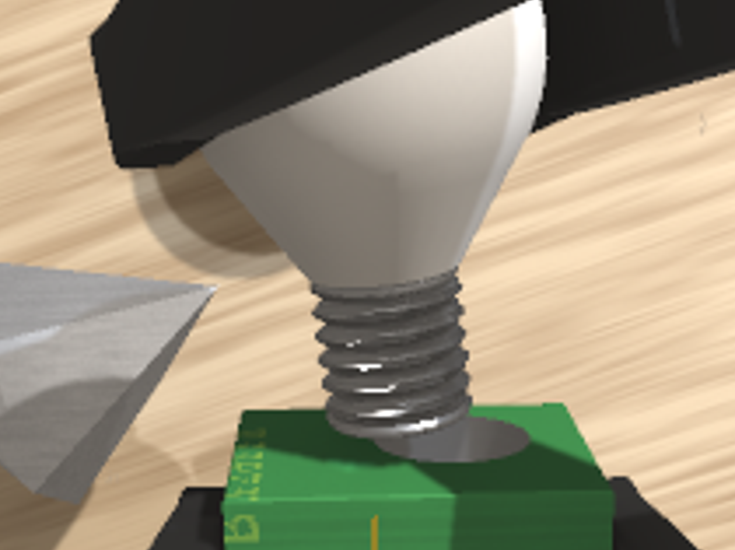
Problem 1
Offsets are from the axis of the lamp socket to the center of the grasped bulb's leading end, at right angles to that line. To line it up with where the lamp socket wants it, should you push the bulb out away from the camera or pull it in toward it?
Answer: Push out
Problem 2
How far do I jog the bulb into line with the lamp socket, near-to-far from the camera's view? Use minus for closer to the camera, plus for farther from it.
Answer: +5.1 mm
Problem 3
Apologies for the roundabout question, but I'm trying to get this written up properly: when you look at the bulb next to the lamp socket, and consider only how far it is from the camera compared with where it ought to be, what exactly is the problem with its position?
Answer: It's too close to the camera
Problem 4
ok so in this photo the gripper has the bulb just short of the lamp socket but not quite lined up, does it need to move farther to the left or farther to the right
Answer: farther to the right
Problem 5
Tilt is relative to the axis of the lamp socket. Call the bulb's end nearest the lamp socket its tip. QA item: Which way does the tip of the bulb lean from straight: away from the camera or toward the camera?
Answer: The tip leans 2° away from the camera.
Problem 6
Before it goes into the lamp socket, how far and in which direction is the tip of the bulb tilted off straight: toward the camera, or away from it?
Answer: 2° away from the camera
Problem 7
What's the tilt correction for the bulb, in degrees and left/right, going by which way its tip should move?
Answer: 5° left
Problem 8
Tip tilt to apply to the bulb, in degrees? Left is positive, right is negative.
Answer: +5°
